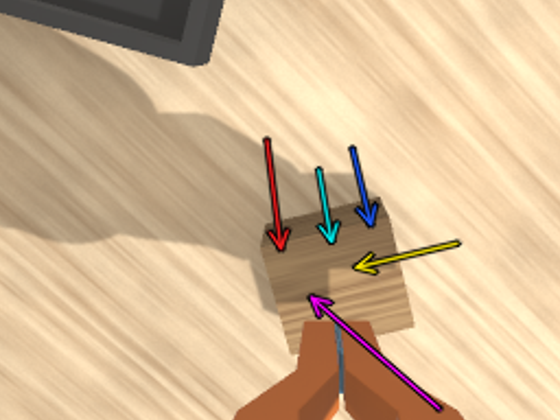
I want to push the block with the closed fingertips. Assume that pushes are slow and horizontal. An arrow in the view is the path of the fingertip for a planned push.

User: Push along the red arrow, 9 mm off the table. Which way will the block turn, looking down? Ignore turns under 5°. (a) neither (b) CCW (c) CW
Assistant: b
